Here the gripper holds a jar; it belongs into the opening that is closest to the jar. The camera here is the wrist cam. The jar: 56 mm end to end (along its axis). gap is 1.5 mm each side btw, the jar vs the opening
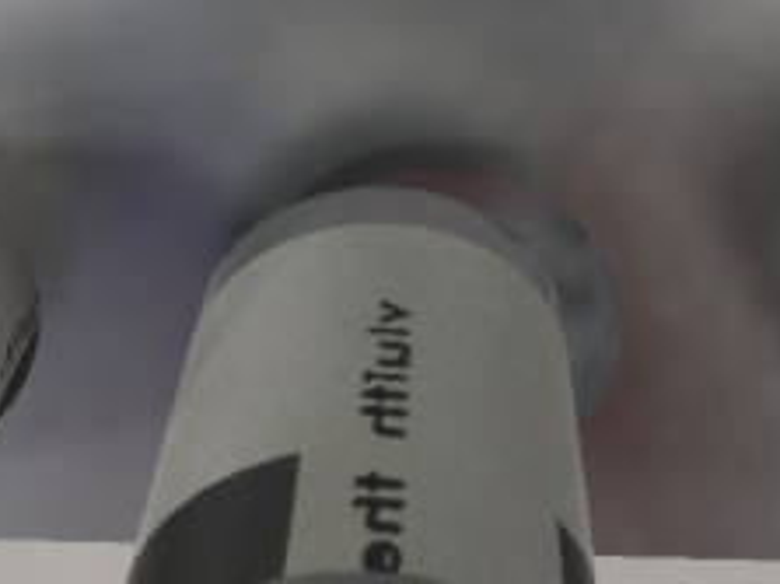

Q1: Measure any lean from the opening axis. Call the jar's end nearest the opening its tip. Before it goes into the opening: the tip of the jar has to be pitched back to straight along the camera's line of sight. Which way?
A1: Away from the lens

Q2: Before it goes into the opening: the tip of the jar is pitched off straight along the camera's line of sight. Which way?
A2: Toward the lens

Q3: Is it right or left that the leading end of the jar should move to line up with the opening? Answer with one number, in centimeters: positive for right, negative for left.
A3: 0.52

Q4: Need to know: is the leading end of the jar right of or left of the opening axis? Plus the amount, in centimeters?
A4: left, 0.52 cm

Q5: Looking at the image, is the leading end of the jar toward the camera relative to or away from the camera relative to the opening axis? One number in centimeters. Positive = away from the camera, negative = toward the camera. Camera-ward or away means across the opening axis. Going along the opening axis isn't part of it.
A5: -0.44

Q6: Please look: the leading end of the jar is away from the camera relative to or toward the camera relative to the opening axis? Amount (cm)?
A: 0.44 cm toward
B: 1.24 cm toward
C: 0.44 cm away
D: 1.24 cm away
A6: A
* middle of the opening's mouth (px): [436, 337]
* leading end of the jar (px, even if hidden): [383, 319]
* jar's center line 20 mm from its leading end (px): [368, 530]
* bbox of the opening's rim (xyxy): [249, 169, 621, 495]
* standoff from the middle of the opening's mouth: 0.29 cm
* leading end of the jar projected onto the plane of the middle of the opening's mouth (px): [384, 298]
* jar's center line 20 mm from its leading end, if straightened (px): [373, 506]
